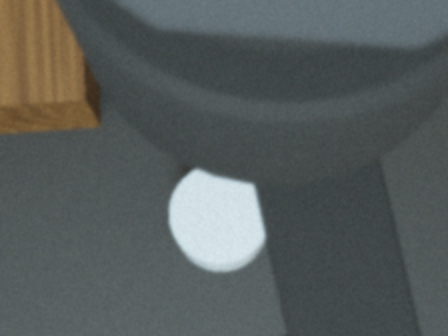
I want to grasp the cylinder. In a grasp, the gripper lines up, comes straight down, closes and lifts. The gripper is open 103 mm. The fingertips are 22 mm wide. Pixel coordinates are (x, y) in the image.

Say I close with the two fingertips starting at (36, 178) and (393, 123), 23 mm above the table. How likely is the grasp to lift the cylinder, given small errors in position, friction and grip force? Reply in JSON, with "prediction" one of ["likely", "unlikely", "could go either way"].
{"prediction": "could go either way"}
